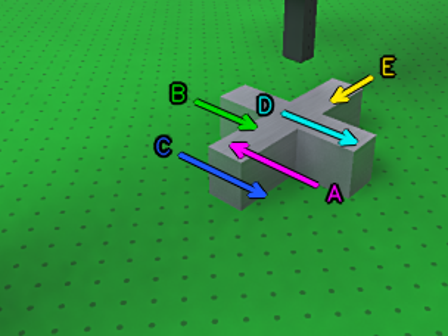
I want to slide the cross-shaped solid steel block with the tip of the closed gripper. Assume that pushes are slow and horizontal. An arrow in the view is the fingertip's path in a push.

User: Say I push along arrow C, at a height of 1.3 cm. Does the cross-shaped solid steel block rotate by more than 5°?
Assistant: Yes.
